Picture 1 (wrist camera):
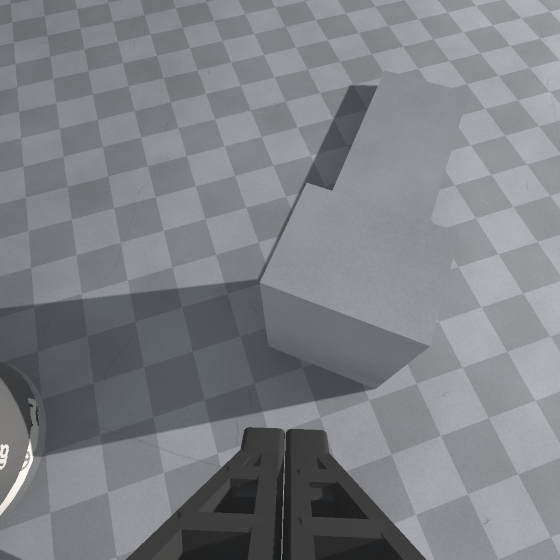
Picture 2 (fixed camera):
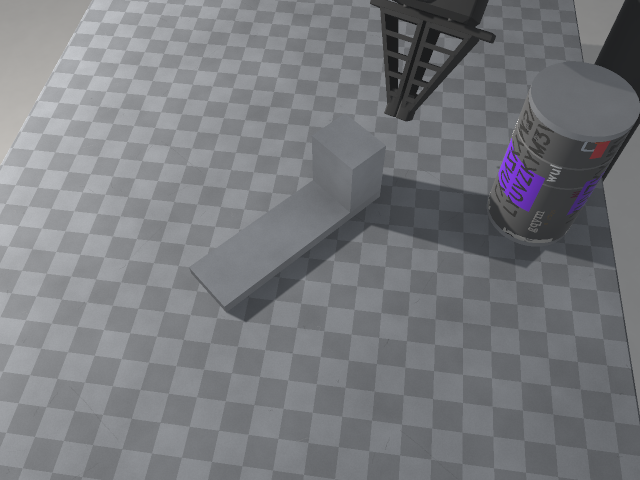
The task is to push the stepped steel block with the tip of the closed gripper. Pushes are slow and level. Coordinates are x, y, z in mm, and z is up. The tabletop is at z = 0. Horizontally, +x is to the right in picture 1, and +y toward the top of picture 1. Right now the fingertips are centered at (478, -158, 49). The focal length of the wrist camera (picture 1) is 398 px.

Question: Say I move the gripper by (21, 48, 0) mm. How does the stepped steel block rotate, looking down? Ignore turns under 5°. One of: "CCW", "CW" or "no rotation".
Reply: no rotation
